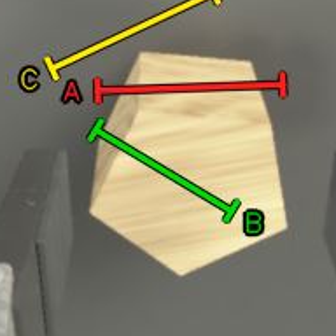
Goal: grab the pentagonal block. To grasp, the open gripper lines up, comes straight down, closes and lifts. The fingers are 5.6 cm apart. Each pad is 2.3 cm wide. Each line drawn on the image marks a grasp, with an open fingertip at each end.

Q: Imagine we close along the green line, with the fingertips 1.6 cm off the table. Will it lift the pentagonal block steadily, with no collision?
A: Yes
